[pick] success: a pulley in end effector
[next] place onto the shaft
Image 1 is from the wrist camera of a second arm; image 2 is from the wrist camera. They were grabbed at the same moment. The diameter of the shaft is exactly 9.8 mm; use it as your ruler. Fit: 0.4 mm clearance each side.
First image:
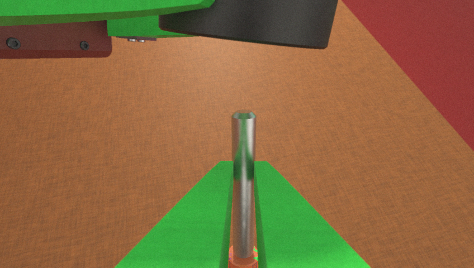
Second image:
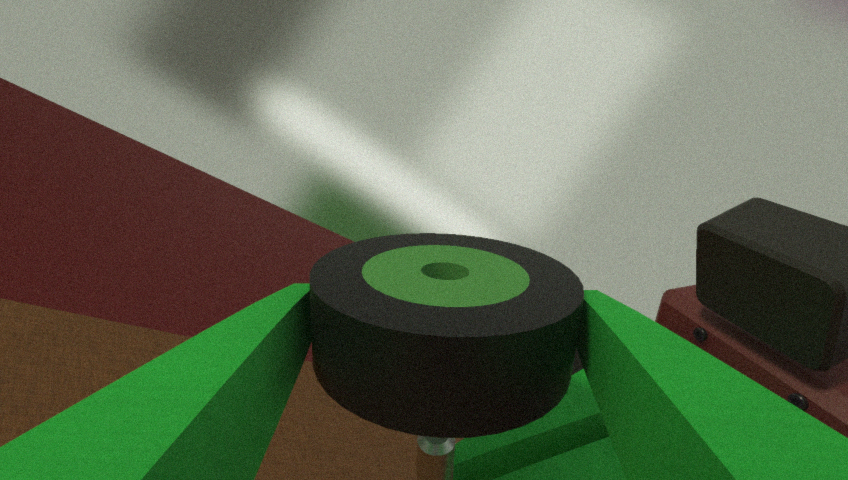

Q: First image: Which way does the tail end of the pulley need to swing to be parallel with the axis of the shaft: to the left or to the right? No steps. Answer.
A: left
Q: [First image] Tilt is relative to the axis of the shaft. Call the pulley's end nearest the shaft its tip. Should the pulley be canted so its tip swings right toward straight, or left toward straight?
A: Right
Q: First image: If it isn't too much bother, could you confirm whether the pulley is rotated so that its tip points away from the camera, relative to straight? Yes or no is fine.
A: Yes
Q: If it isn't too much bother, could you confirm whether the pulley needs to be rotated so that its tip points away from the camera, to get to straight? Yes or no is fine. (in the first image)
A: No
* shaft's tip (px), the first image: [243, 111]
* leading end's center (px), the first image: [243, 38]
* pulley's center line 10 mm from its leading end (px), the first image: [246, 7]
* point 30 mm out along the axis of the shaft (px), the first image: [244, 26]
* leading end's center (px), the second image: [440, 351]
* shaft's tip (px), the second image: [436, 434]
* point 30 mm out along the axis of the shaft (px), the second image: [441, 337]
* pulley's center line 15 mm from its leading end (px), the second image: [444, 291]
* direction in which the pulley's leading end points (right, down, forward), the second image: [-0.04, 0.95, 0.30]
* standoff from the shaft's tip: 26.2 mm
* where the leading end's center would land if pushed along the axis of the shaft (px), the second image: [436, 435]
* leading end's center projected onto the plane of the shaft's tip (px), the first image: [242, 111]
